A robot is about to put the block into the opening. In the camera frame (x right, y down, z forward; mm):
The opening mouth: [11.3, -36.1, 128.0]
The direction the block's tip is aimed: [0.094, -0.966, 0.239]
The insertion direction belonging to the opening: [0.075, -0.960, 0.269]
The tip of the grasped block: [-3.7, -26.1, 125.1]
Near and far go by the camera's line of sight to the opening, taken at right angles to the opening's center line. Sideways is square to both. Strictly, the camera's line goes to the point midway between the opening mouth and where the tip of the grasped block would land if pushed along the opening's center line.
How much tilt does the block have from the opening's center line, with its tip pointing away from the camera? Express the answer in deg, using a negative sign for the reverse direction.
-2
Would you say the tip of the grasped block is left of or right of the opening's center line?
left
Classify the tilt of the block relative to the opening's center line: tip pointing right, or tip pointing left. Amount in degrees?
right, 1°
